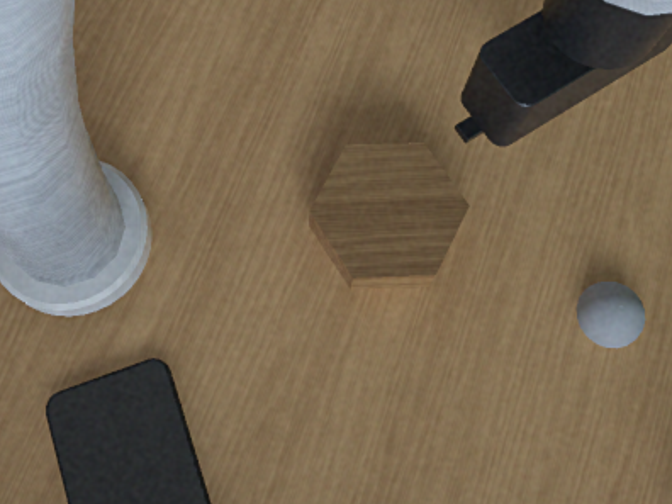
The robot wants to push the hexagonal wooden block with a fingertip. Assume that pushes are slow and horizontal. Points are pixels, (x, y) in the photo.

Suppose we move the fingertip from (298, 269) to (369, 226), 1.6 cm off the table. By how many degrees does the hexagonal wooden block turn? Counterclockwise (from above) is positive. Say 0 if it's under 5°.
0
